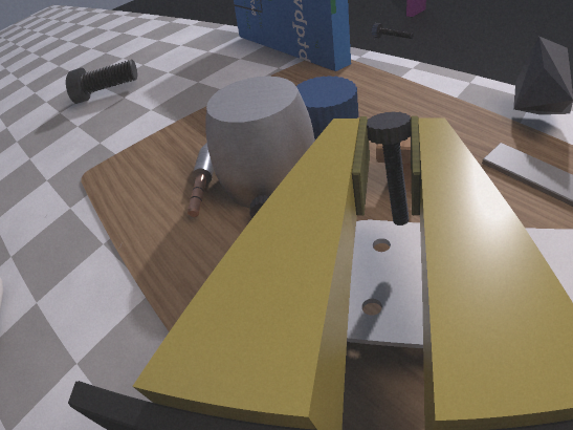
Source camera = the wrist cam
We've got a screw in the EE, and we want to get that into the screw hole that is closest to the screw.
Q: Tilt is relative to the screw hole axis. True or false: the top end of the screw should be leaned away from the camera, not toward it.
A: False

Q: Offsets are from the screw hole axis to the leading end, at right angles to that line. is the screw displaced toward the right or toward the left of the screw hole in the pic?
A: toward the right

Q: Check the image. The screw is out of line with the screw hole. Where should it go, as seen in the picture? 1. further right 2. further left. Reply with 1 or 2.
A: 2

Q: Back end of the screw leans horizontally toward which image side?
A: Left

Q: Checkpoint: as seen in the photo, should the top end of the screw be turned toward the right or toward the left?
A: right

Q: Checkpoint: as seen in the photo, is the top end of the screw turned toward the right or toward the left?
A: left
